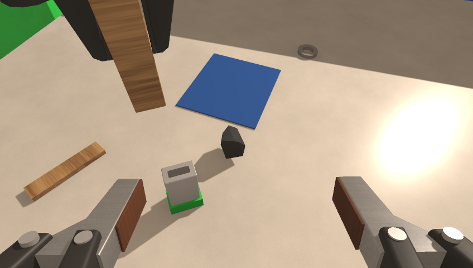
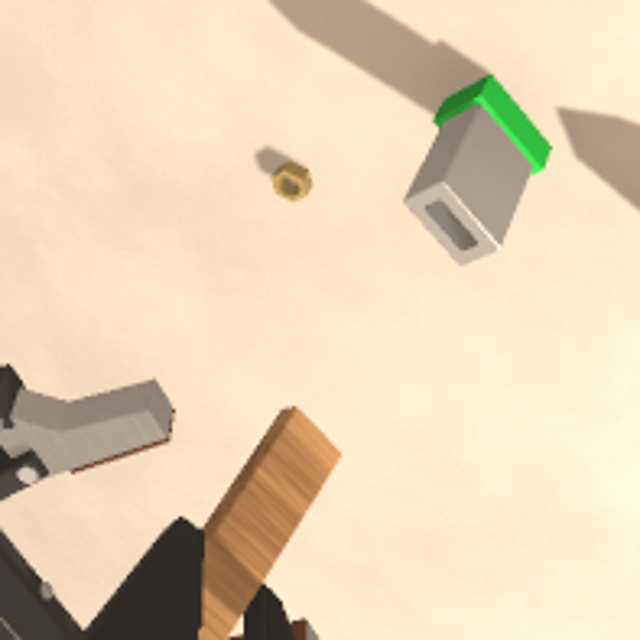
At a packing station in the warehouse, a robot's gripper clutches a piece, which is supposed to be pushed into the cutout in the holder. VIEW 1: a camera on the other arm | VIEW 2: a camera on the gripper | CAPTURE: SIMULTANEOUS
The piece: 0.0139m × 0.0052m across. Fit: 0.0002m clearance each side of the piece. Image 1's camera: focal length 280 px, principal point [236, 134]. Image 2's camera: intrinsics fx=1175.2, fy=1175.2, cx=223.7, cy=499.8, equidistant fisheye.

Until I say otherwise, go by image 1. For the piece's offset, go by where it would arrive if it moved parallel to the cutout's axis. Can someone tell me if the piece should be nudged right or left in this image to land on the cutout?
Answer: It should be nudged right.
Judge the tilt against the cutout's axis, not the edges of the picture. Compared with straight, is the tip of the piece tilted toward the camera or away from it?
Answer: The tip is tilted 9° away from the camera.
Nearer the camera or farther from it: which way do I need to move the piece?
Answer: Farther from it.
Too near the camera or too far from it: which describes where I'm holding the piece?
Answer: Too near the camera.
